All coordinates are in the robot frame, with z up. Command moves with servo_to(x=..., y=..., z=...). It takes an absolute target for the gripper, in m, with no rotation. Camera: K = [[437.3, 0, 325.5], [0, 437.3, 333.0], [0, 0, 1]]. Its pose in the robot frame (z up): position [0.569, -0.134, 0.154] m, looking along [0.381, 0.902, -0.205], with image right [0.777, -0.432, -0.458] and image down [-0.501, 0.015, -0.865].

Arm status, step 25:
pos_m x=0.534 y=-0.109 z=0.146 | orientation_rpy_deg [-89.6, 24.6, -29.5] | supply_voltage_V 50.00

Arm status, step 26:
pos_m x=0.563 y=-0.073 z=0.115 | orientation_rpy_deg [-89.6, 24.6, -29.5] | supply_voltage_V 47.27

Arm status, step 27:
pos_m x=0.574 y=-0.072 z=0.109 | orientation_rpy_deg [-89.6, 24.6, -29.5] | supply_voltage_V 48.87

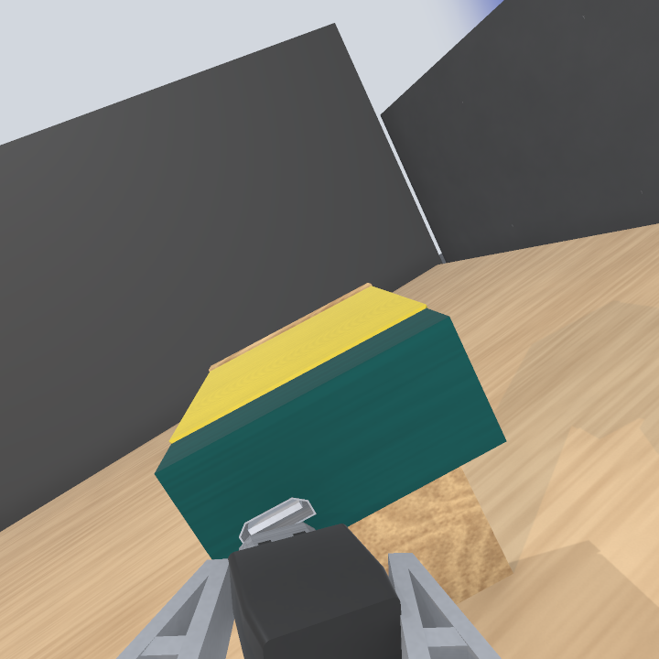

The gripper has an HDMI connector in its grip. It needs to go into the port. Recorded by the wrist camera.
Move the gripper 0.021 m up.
servo_to(x=0.574, y=-0.072, z=0.130)

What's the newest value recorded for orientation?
[-89.6, 24.6, -29.5]

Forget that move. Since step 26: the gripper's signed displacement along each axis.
x=0.011 y=0.001 z=-0.006
